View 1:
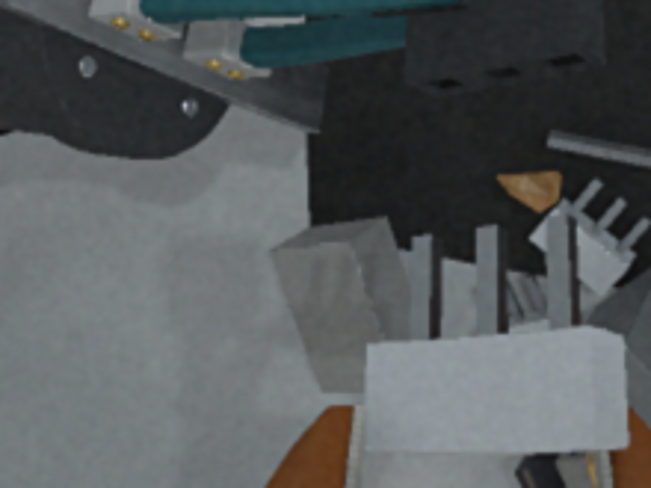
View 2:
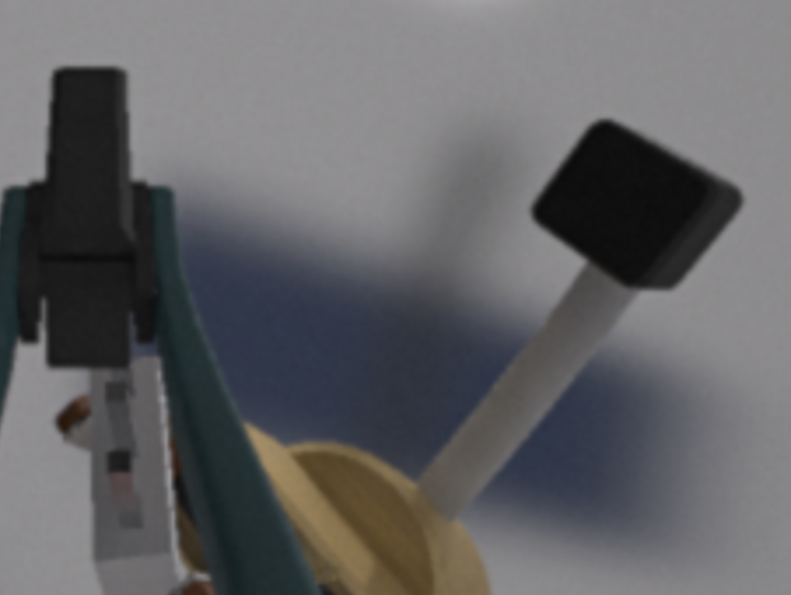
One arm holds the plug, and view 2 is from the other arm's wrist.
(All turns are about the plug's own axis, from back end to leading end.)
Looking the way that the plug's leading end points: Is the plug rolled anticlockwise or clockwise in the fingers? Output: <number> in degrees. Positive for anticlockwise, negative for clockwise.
30
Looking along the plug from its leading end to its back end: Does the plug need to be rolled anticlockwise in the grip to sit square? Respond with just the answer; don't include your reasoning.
Yes
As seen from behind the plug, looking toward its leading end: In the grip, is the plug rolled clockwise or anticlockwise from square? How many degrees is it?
Anticlockwise, 30 deg
